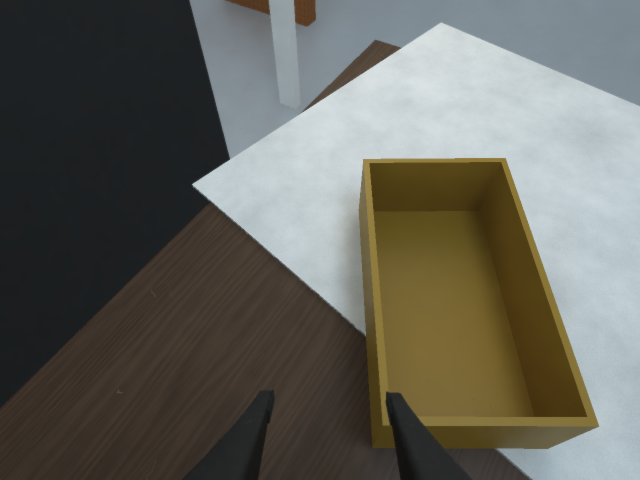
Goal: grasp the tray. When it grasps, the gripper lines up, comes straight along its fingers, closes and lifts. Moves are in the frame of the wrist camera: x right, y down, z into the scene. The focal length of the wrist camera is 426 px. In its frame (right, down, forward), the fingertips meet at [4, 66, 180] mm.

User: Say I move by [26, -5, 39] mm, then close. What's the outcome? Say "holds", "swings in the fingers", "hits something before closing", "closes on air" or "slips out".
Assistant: holds
